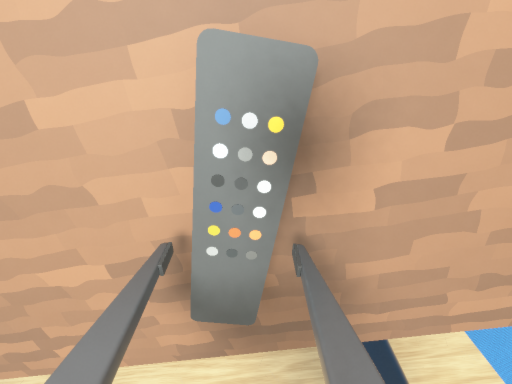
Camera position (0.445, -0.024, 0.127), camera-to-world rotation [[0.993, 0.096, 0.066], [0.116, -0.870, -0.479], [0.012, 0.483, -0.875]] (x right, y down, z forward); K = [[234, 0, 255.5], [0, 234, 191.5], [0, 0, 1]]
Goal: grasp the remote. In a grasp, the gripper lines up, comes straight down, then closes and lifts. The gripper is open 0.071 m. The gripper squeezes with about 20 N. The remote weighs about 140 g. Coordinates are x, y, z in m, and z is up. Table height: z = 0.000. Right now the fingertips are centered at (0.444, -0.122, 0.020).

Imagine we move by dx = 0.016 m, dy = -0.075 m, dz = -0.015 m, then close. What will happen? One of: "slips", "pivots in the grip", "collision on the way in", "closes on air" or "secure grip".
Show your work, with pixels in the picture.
Open fingertips: (203, 305) and (291, 306)
Their height above the table: 0.005 m
Way in: a finger hits the remote at (197, 319).
Answer: collision on the way in

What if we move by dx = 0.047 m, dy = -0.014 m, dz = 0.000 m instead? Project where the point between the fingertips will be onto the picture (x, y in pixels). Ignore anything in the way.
(304, 269)

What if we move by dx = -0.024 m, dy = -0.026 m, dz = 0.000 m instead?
(193, 275)

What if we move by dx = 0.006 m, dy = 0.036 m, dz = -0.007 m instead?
(249, 189)
